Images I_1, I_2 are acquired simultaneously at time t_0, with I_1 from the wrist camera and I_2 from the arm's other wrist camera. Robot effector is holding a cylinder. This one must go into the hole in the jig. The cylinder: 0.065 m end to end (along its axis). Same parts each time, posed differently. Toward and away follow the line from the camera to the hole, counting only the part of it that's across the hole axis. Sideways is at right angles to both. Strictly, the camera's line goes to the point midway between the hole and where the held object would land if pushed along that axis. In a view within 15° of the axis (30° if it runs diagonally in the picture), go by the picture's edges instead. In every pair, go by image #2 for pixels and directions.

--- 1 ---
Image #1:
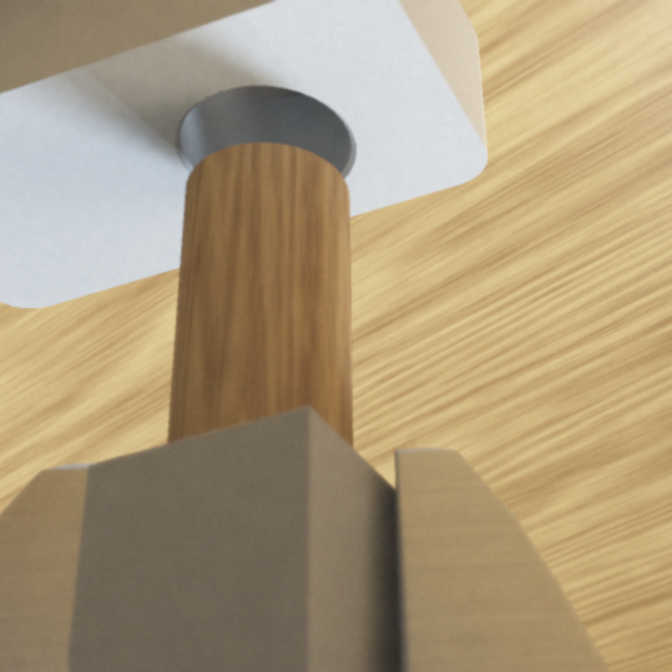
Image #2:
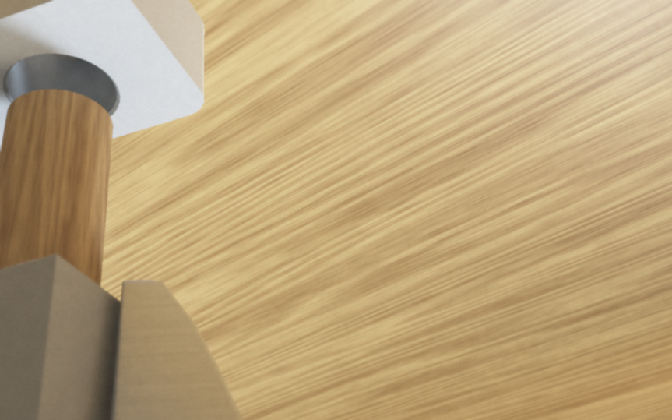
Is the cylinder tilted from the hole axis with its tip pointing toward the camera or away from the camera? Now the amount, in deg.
0 degrees
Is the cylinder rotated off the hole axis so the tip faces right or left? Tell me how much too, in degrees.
0 degrees
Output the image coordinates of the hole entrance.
(62, 92)

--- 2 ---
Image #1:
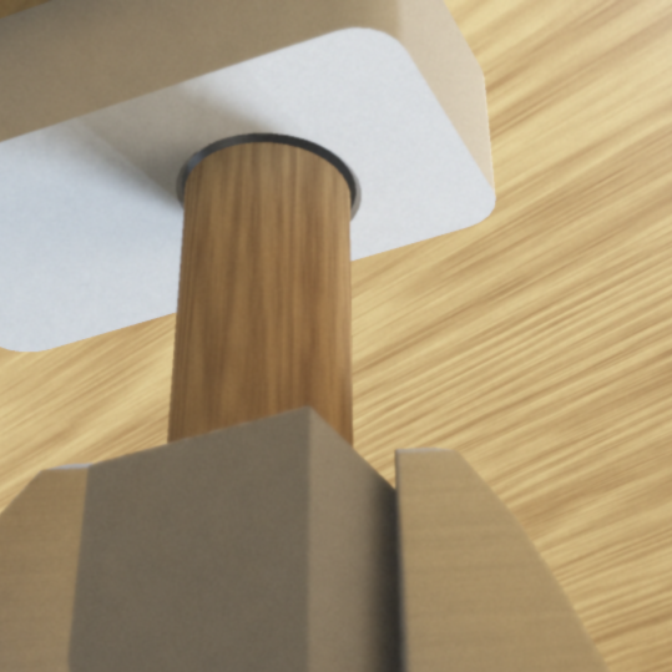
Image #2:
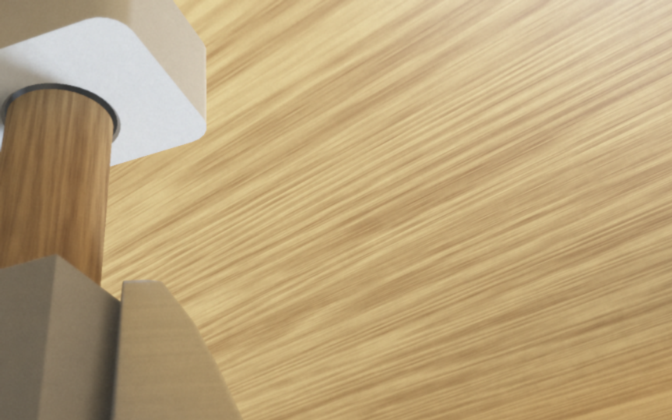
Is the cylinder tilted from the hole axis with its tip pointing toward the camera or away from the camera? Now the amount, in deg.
0 degrees
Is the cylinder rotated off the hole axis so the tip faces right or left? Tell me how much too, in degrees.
right, 1 degree
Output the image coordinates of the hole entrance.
(61, 121)

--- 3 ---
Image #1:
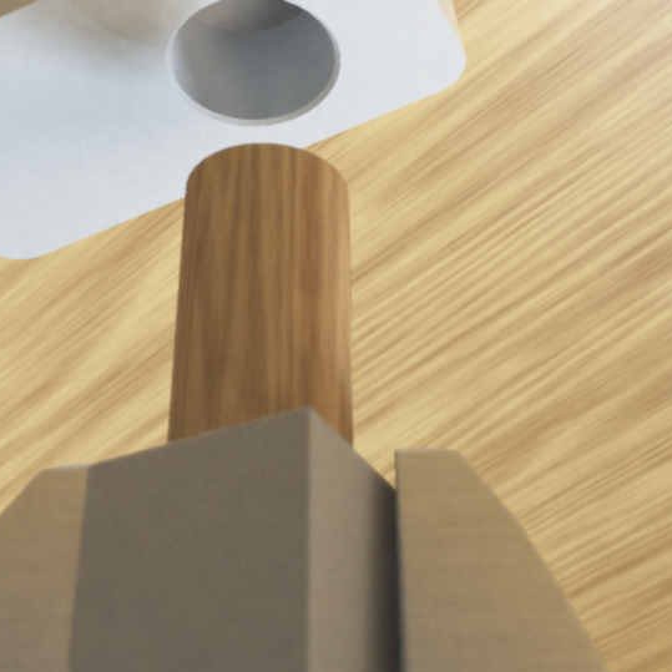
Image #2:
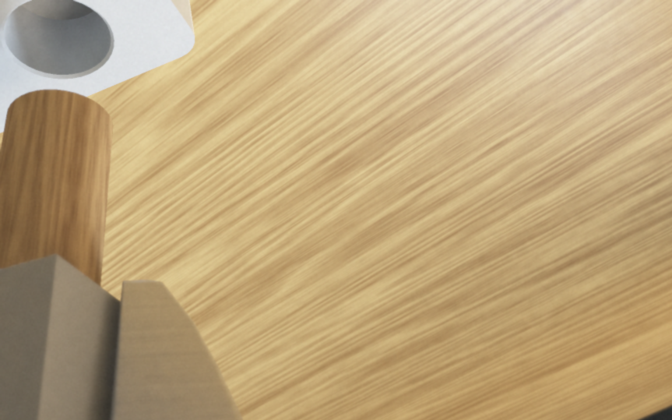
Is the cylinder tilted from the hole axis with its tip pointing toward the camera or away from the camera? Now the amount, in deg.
toward, 4 degrees
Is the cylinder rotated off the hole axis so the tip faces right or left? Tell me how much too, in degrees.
right, 6 degrees
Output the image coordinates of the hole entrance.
(58, 39)
